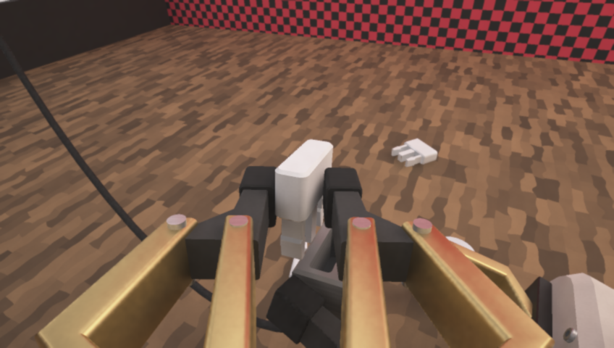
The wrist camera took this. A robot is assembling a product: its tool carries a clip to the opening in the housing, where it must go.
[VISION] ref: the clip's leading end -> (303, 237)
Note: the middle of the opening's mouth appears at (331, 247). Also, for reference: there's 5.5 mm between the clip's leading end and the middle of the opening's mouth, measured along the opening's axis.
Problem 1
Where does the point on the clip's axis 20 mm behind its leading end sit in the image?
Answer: (305, 189)
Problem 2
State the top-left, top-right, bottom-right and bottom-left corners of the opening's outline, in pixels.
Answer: (332, 225), (352, 230), (330, 273), (308, 266)
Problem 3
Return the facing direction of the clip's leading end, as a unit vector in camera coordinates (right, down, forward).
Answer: [-0.04, 0.90, 0.43]
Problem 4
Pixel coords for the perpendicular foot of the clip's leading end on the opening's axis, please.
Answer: (332, 235)
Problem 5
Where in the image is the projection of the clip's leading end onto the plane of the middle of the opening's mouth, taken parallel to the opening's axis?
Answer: (303, 249)
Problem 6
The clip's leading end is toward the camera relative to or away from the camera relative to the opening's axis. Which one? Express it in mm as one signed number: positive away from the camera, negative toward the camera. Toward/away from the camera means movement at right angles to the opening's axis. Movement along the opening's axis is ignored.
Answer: -2
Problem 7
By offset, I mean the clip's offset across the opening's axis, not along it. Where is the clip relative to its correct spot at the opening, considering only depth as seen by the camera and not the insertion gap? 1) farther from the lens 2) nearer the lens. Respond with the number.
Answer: 2
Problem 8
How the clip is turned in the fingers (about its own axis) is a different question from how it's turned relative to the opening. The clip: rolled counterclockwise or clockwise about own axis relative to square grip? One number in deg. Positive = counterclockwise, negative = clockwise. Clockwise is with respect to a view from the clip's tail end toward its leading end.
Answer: -20
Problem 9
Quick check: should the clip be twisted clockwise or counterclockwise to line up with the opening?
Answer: clockwise
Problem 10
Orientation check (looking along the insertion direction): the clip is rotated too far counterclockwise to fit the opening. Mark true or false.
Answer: True
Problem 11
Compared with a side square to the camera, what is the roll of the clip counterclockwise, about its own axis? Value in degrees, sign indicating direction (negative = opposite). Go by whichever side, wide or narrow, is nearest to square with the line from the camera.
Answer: -19
